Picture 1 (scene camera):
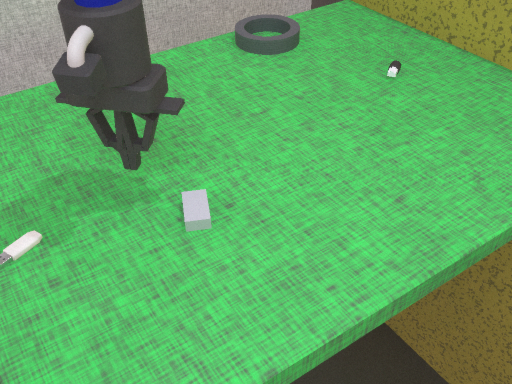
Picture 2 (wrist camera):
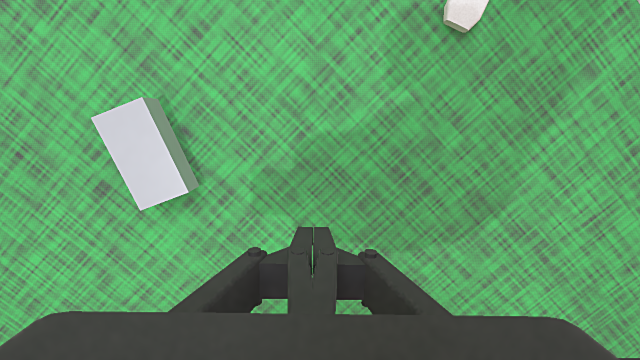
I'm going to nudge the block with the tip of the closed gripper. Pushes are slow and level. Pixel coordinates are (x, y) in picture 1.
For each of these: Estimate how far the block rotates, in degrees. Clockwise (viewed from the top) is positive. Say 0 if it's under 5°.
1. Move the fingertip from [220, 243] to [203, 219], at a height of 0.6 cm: 0
